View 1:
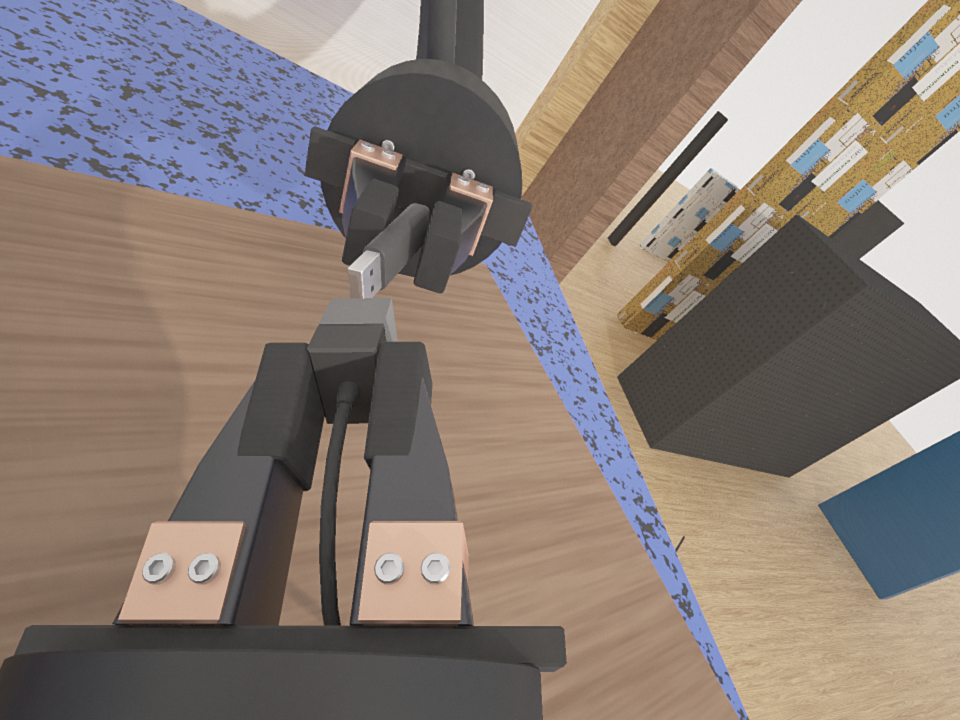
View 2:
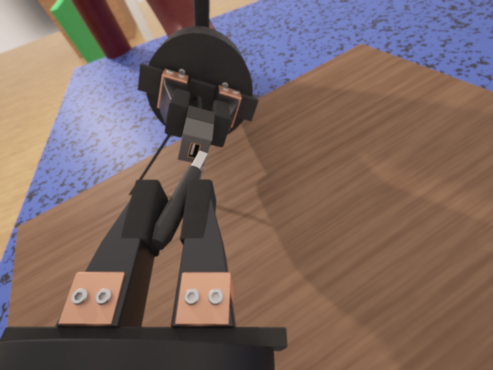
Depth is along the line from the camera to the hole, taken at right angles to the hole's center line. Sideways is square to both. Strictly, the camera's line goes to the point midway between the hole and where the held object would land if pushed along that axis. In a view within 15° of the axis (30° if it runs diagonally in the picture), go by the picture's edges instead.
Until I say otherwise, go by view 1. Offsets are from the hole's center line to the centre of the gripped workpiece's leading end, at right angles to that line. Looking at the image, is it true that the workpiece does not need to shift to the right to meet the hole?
No

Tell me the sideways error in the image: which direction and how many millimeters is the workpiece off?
Left, 7.7 mm

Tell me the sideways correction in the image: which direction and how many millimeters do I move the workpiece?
Right, 7.7 mm

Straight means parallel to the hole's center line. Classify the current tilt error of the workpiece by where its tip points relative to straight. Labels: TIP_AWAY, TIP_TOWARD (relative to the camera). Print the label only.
TIP_AWAY

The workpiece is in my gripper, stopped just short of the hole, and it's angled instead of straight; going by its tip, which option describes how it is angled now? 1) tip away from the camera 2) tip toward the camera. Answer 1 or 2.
1

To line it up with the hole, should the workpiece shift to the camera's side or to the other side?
the other side

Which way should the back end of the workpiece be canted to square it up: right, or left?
It should be canted left.
